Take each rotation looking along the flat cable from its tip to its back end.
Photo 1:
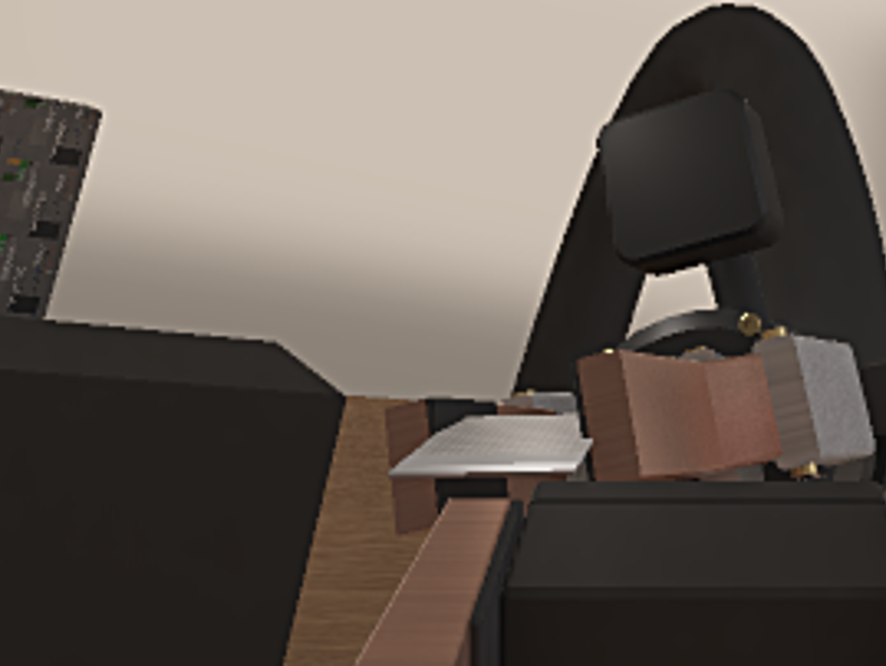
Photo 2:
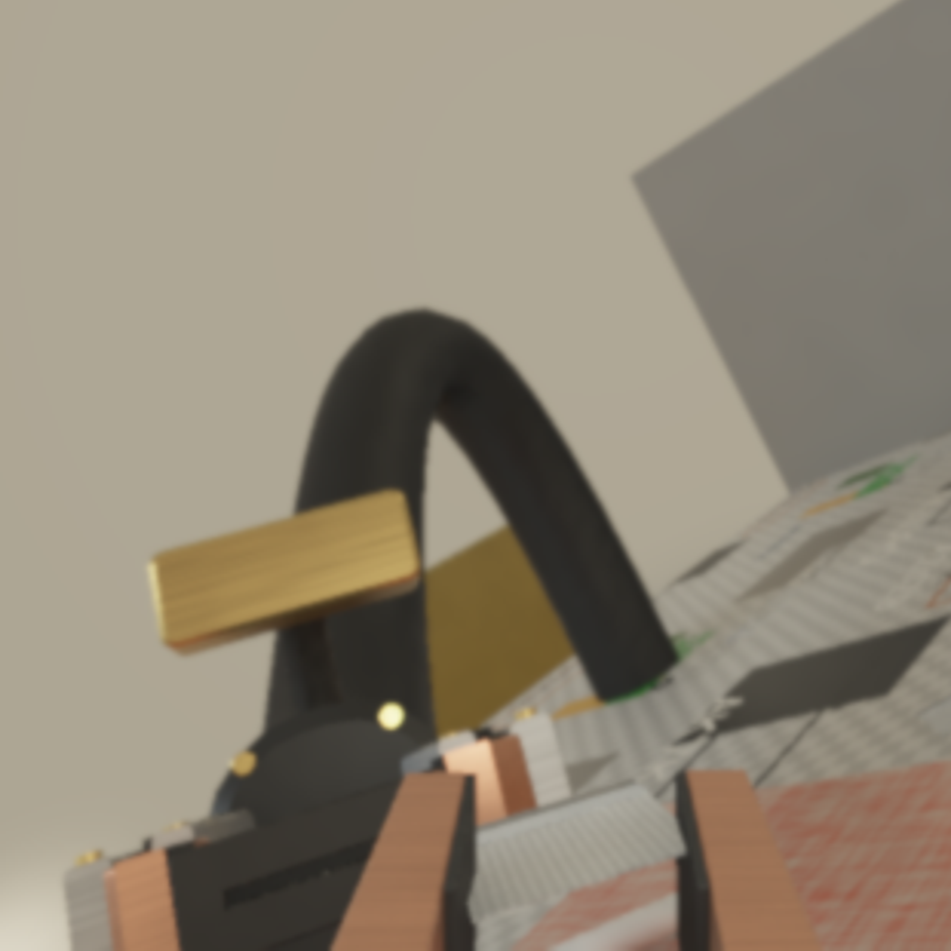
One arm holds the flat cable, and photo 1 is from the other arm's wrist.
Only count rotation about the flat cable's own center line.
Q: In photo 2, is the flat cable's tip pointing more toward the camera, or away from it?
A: Away

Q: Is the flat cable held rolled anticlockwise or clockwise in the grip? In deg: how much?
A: Clockwise, 13.5 degrees
